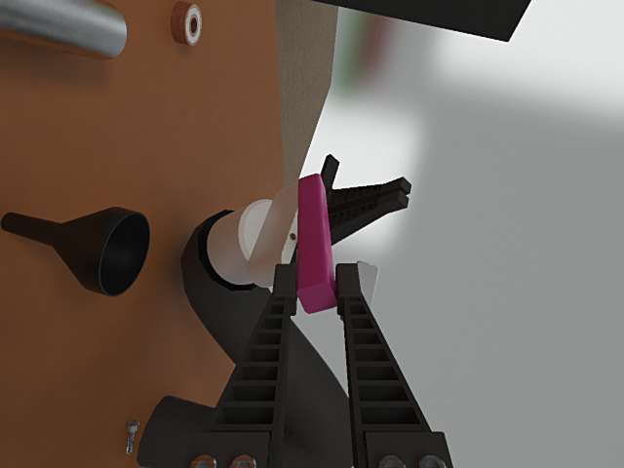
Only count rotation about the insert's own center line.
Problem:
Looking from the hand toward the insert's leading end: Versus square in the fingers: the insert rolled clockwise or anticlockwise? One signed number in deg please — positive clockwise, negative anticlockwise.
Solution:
-18

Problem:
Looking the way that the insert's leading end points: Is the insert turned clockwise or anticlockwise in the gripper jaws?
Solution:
Anticlockwise

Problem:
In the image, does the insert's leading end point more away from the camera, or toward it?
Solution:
Away

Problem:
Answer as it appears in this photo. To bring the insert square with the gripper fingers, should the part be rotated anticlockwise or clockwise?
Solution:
Clockwise
